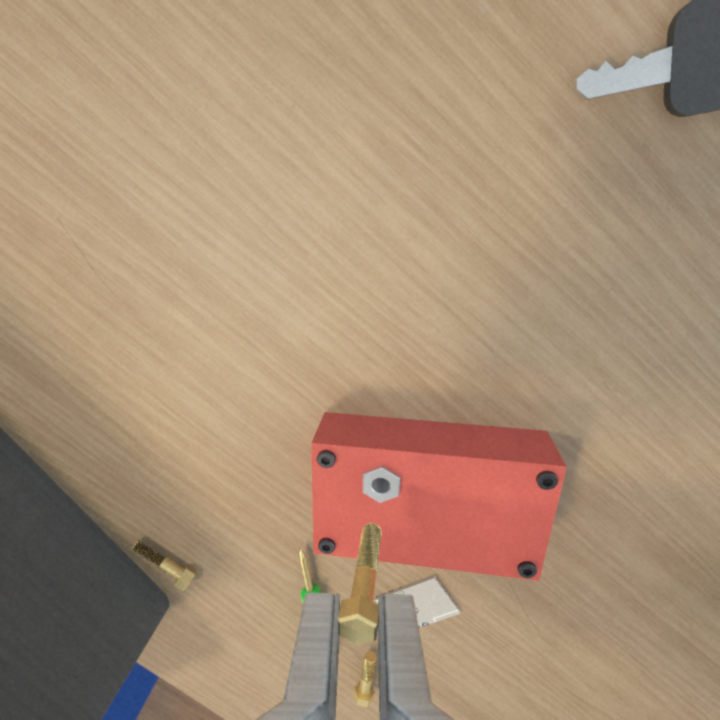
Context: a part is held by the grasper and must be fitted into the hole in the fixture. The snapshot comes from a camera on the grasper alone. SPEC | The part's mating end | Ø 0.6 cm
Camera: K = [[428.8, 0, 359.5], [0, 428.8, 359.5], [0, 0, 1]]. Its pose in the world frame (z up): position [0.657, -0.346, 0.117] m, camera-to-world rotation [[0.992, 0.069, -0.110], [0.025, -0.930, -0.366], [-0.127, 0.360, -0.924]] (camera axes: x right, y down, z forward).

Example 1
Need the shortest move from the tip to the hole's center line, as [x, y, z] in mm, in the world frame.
[0.9, -0.4, 0.0]
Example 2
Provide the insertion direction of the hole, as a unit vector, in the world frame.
[0.00, 0.00, -1.00]
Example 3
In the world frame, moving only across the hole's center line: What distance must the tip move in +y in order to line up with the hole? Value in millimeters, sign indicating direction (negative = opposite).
0
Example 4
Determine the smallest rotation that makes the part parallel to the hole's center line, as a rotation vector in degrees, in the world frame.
[-2, 1, 0]
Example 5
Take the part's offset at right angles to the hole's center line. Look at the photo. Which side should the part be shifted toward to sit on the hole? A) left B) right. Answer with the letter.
B
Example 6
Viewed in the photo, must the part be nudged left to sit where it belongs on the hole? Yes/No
No
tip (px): (372, 530)
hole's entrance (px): (380, 486)
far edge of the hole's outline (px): (379, 493)
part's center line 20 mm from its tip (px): (363, 587)
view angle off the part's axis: 45°
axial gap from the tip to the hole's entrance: 22 mm
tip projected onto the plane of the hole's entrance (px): (378, 485)
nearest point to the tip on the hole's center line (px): (375, 531)
